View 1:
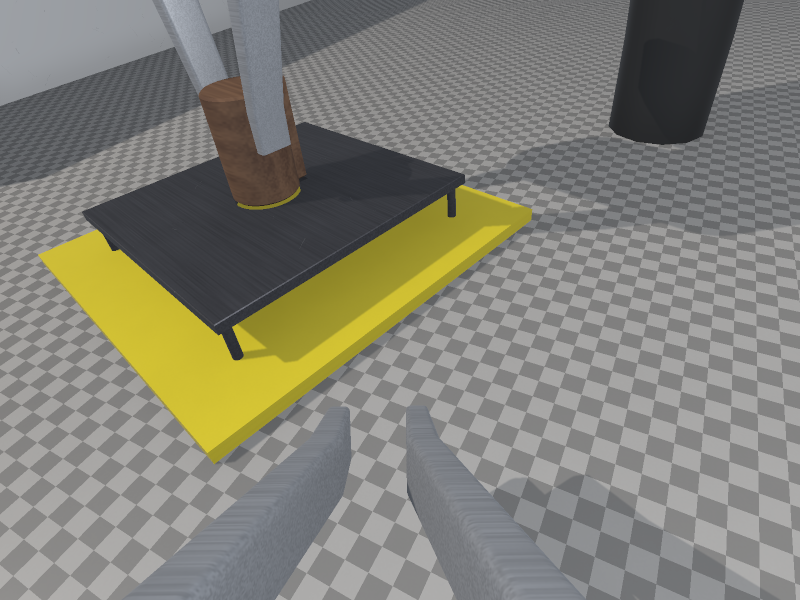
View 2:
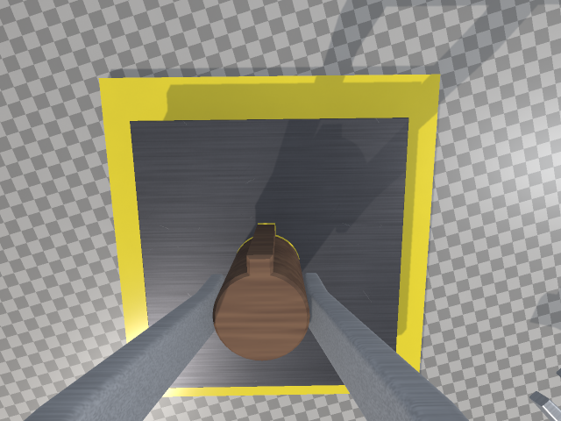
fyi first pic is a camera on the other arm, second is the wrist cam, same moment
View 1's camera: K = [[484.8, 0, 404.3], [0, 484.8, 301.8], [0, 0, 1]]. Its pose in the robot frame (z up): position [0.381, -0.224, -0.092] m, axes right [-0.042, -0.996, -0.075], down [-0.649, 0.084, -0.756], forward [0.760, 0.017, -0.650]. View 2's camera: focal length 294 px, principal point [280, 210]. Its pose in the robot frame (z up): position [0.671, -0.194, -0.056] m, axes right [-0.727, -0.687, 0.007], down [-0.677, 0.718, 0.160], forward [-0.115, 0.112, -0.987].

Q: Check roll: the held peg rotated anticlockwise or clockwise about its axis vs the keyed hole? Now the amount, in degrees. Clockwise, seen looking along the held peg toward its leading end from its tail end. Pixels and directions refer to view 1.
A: 0.0°
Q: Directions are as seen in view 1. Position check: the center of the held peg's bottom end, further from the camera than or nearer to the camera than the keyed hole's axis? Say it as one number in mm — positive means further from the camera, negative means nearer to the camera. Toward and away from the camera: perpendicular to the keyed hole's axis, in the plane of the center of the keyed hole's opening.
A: 0.0
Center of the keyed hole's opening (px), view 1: [267, 192]
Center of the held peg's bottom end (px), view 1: [267, 190]
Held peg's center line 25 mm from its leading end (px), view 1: [254, 148]
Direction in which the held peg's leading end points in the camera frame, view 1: [0.08, 0.76, 0.65]
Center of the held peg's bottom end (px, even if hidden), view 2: [267, 266]
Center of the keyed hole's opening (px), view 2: [267, 265]
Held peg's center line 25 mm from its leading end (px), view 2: [265, 284]
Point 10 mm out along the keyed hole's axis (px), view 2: [266, 272]
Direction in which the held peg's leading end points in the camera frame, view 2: [0.00, -0.16, 0.99]
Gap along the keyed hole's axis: 1.2 mm
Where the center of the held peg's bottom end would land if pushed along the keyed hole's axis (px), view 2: [267, 265]
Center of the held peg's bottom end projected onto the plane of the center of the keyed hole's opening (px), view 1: [267, 192]
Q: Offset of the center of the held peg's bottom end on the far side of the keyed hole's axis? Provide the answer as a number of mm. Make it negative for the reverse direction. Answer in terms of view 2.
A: 0.0
